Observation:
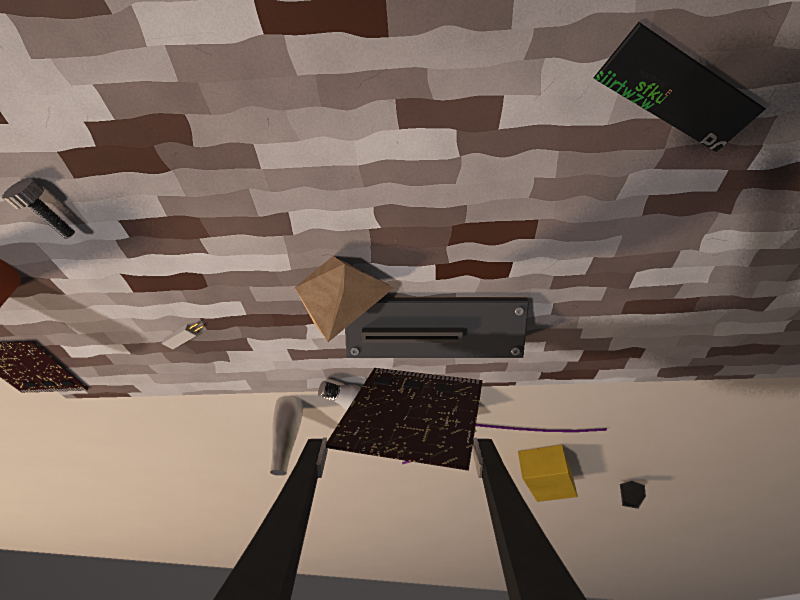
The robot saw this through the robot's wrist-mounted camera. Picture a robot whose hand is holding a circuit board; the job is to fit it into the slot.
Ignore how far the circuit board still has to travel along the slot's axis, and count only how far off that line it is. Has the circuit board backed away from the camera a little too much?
No
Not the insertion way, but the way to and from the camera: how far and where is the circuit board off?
1.0 mm too close to the camera
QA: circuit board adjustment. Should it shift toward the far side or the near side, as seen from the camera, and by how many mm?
Far side, 1.0 mm
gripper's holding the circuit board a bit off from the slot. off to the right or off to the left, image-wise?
to the right
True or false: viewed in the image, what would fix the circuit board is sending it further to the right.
False
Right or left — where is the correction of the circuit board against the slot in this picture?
Left
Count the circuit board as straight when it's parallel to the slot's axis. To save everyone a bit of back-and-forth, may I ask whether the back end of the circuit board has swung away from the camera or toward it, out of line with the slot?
Toward
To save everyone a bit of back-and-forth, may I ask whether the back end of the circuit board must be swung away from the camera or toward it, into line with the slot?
Away
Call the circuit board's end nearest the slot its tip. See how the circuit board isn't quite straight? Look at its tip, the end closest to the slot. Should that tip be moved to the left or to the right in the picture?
Left
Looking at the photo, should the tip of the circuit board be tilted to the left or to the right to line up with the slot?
To the left.
